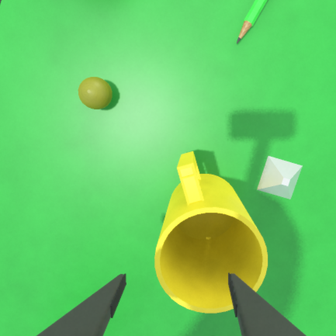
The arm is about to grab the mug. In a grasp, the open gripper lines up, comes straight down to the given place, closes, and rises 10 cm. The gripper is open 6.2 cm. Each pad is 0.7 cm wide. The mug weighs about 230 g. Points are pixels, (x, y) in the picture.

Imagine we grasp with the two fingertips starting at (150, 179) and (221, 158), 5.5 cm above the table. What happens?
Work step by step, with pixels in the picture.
Way in: clear.
The fingers overlap it by 3.5 cm from their tips.
Width at the pads: 1.1 cm
Once gripped, the pads press on it head-on.
Weight: about 230 g
Center of mass: (204, 218), 5.1 cm horizontally from the middle of where it's gripped
The pads can hold that.
Answer: It's held firmly, and lifts cleanly.
